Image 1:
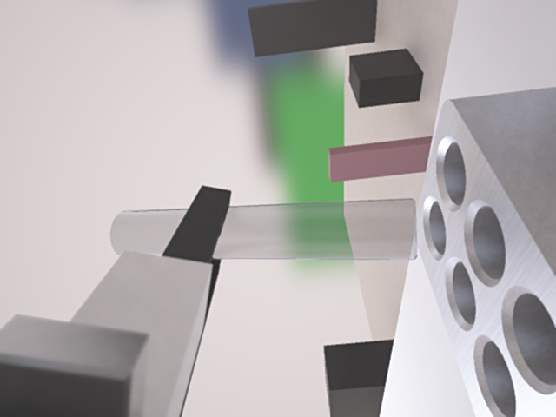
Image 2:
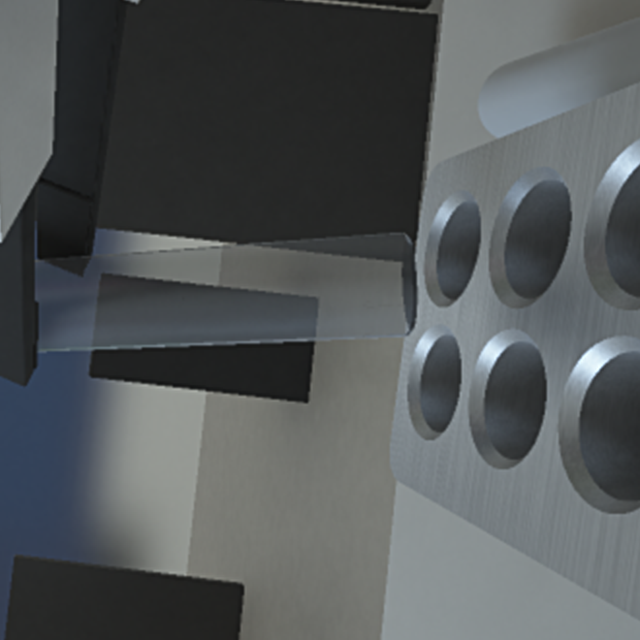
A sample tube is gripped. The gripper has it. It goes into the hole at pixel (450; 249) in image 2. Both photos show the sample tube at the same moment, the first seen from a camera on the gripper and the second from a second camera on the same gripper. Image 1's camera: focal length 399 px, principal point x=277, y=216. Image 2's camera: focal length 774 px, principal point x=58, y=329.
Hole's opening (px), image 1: x=449, y=174
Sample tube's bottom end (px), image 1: x=416, y=229
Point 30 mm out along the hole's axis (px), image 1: x=361, y=184
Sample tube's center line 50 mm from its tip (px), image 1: x=277, y=231
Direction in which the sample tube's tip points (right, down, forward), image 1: [0.94, -0.03, -0.33]
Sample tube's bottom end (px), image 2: x=409, y=284
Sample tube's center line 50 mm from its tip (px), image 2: x=161, y=298
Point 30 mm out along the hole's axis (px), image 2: x=312, y=234
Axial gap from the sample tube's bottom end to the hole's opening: 14 mm
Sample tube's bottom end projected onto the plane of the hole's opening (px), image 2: x=478, y=292
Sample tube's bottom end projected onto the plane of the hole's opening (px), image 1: x=457, y=224

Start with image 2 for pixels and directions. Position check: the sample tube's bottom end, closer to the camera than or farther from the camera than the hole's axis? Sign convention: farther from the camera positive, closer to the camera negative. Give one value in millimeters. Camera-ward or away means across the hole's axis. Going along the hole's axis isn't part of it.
-15

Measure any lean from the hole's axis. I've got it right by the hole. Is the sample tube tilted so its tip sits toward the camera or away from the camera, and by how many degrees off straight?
Tip toward the camera, 13°

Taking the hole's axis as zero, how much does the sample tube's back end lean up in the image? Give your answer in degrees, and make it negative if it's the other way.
-11

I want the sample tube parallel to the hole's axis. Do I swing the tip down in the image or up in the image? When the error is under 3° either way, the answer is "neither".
Down

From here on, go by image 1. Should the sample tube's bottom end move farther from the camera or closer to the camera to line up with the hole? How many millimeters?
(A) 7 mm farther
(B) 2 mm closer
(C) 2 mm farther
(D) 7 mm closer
C
